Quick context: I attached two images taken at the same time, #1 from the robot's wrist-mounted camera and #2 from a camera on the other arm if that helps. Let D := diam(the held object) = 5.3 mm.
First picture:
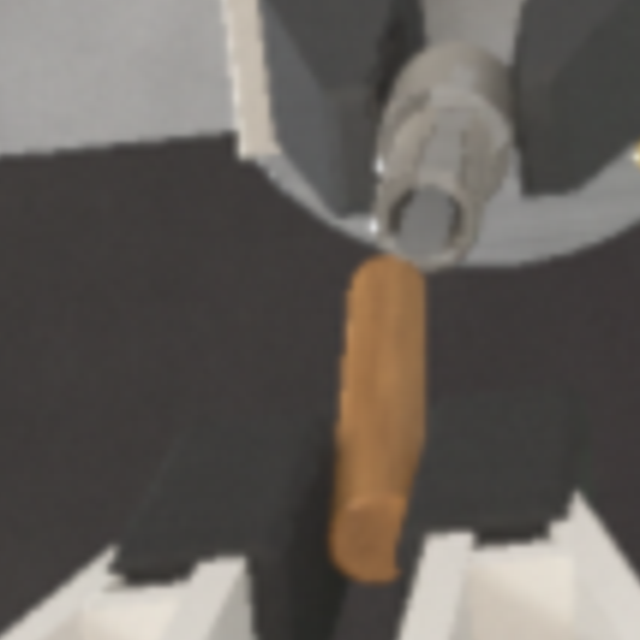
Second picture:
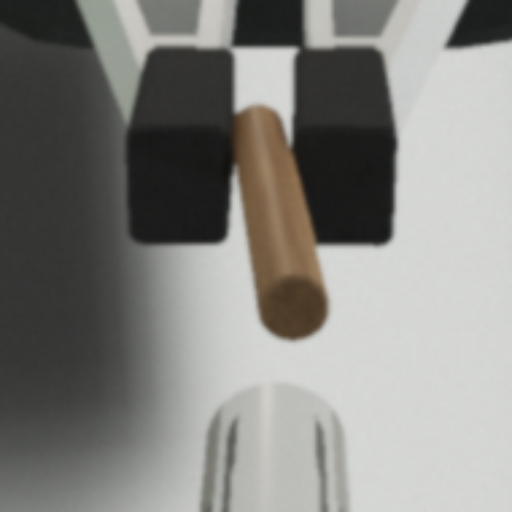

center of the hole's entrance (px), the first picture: [426, 221]
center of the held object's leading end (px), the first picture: [388, 290]
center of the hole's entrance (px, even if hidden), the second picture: [275, 442]
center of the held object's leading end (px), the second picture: [294, 309]
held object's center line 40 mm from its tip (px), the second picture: [260, 142]
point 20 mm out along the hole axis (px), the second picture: [277, 315]
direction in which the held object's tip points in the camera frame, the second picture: [0.00, 0.37, -0.93]
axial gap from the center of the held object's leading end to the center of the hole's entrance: 1.88 cm
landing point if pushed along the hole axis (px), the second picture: [295, 429]
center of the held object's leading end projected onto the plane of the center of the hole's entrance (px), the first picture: [410, 211]
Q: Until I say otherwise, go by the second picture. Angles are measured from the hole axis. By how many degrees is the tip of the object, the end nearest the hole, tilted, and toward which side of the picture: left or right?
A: 4° to the right
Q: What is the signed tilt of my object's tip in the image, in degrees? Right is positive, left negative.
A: 4°
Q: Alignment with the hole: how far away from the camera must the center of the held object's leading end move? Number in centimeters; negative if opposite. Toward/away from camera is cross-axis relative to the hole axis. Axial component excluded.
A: 0.09
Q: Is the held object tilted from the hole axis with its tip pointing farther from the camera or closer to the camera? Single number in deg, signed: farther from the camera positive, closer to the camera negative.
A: 0
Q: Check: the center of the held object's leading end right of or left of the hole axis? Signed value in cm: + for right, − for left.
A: 0.12
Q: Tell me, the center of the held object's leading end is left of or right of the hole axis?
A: right
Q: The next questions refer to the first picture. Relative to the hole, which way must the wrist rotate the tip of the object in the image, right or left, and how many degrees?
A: Right, 4 degrees
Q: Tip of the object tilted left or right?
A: Left
